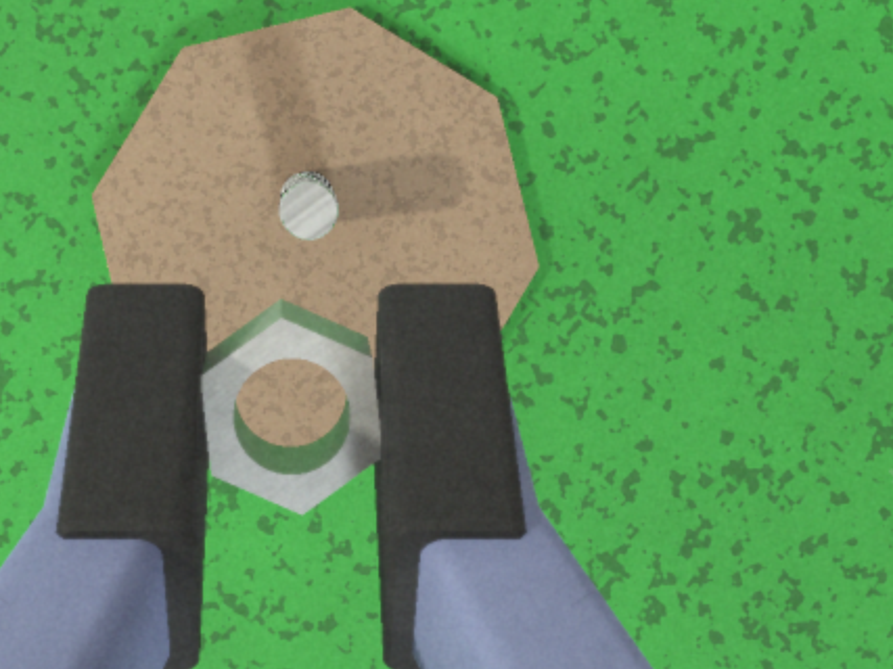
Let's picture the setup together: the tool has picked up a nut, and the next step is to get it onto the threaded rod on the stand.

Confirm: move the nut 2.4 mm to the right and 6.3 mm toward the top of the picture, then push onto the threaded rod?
No. Swing the nut's rear end 5° toward the top of the picture, pivoting on its leading end. Then make that move, and guide it straight on.

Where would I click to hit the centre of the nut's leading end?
(290, 391)

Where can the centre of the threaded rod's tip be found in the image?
(308, 210)

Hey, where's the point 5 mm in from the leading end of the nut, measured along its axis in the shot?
(291, 409)

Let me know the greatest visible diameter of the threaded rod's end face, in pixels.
59 px

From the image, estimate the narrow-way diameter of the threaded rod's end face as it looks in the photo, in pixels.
58 px

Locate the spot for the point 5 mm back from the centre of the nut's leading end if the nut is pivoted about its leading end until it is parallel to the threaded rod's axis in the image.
(290, 404)

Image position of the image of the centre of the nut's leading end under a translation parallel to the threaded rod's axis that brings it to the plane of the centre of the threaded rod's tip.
(291, 259)

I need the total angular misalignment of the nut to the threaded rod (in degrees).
5°
